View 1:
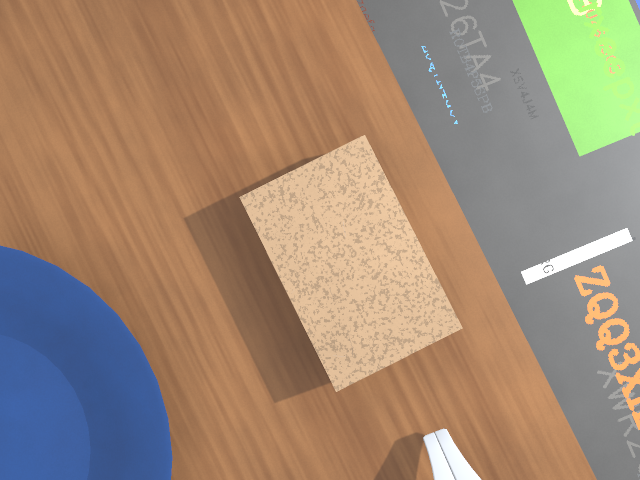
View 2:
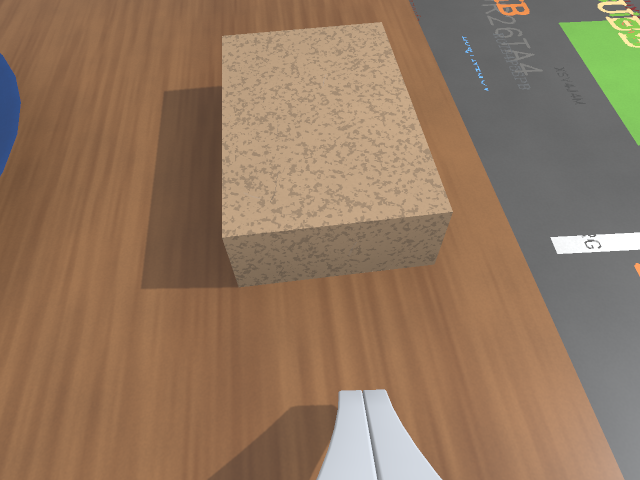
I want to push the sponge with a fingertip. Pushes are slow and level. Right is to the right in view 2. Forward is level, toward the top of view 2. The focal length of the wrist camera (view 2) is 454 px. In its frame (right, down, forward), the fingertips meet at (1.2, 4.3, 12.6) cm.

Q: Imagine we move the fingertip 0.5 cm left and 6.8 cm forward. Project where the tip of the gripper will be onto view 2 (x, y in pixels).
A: (339, 206)

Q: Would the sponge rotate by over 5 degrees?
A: No
